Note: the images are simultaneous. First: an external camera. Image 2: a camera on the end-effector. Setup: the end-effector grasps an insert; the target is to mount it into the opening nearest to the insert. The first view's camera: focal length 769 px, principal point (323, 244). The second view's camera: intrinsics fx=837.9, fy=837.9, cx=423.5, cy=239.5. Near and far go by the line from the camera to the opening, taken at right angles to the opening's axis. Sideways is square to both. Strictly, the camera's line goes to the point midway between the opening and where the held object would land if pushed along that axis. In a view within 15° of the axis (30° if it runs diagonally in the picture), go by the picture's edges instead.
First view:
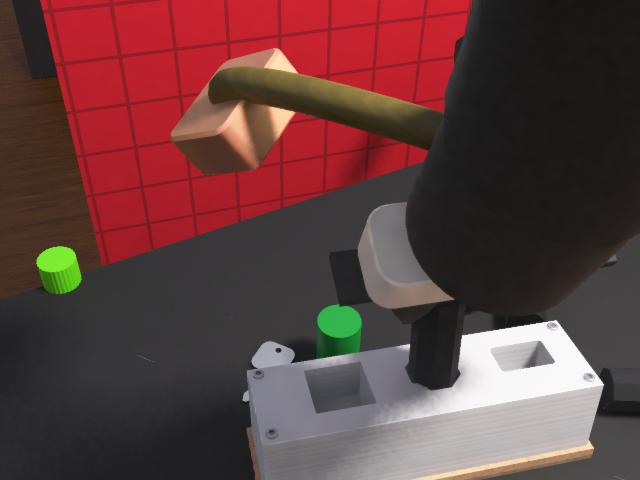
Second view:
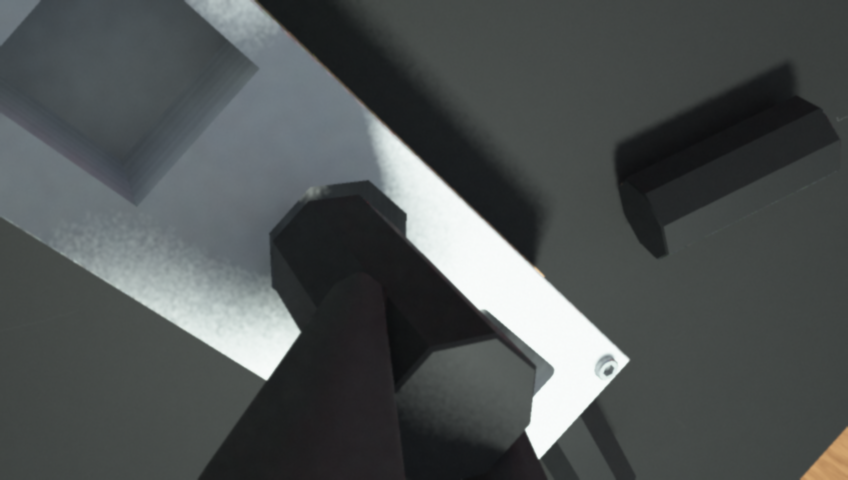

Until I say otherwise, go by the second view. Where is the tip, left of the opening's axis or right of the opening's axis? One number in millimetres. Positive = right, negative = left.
-1.5
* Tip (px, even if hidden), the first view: (432, 372)
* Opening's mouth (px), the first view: (432, 370)
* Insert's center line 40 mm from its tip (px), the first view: (438, 313)
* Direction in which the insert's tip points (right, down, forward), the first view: [0.01, 0.83, 0.56]
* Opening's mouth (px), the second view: (340, 250)
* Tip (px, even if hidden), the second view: (333, 254)
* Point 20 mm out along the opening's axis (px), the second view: (378, 297)
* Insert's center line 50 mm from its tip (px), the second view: (447, 398)
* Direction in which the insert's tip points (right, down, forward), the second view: [-0.41, -0.39, 0.83]
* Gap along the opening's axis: 0.2 mm
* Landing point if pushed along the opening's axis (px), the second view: (333, 253)
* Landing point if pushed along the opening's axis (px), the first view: (432, 372)
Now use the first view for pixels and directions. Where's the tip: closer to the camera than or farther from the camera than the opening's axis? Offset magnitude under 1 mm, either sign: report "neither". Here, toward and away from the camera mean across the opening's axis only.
Closer
